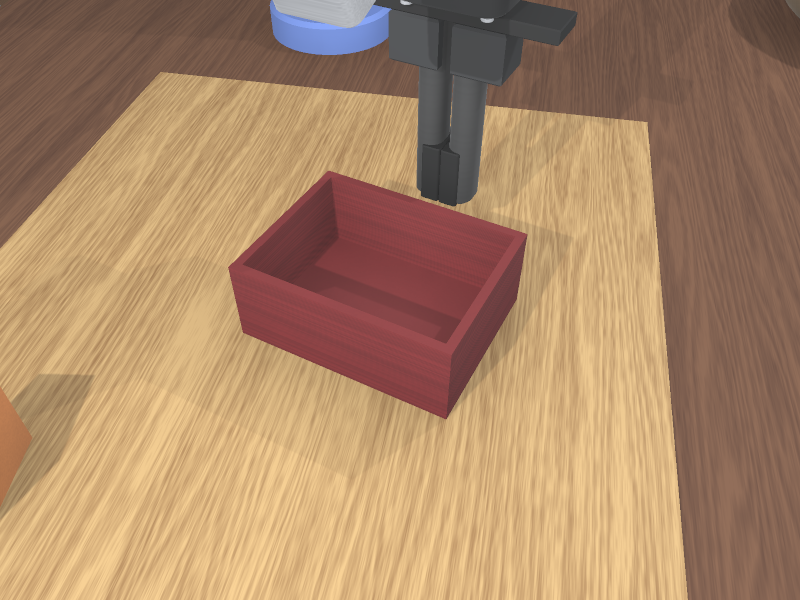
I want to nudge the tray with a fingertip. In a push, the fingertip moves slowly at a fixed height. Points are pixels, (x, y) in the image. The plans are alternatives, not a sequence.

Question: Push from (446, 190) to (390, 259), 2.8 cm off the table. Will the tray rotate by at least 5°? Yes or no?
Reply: No

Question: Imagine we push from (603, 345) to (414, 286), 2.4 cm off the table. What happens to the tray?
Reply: It slides along with almost no turn.

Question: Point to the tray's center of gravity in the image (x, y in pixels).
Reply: (382, 292)

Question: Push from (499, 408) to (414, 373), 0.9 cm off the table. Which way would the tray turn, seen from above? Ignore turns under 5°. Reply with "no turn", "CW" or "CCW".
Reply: CW

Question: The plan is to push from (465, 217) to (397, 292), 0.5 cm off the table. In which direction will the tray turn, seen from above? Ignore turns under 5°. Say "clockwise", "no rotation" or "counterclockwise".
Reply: no rotation

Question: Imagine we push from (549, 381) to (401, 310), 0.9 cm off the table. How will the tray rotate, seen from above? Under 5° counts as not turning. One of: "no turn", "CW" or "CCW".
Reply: no turn
